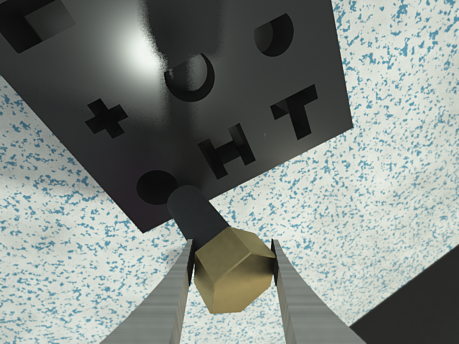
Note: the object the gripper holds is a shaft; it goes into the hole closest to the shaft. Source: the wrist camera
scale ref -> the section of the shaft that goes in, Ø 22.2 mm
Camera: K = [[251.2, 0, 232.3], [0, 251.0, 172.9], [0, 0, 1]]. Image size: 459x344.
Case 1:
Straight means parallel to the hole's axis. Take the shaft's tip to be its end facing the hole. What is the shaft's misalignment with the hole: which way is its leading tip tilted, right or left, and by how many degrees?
Left, 18 degrees

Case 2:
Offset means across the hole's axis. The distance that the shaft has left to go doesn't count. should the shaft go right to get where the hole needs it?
no

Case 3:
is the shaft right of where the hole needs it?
yes

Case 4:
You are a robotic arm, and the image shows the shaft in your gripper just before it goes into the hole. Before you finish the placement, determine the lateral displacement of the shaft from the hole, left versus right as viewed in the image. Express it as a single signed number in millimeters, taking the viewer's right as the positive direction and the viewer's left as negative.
+15.4 mm

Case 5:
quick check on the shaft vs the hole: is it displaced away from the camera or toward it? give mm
away from the camera, 6.0 mm
